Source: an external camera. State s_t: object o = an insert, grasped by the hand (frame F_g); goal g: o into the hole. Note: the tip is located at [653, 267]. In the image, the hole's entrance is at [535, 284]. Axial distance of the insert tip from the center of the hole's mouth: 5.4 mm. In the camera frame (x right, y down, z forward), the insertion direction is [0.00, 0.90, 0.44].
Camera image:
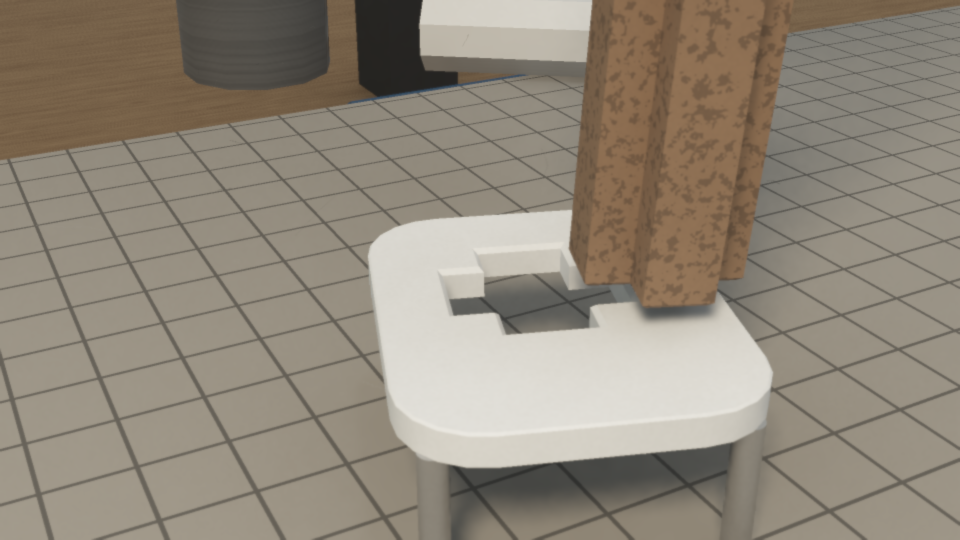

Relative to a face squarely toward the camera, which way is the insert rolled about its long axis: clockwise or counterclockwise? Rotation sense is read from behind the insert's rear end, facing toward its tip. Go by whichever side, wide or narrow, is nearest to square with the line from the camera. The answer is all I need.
counterclockwise
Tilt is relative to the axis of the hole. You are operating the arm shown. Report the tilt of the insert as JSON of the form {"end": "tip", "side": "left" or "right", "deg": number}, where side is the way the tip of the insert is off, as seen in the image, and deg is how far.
{"end": "tip", "side": "left", "deg": 3}
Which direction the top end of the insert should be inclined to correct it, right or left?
It should be inclined to the left.
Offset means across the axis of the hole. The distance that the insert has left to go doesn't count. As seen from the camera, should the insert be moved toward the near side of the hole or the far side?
far
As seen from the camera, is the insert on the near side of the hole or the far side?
near
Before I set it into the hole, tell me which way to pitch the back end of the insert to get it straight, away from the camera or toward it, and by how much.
Away from the camera by 2°
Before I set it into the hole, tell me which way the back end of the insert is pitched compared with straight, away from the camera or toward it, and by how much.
Toward the camera by 2°
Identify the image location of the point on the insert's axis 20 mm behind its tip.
[668, 160]
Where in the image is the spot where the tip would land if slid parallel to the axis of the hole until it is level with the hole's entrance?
[651, 295]
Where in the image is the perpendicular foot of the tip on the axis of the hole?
[536, 257]
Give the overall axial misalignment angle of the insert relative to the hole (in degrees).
4
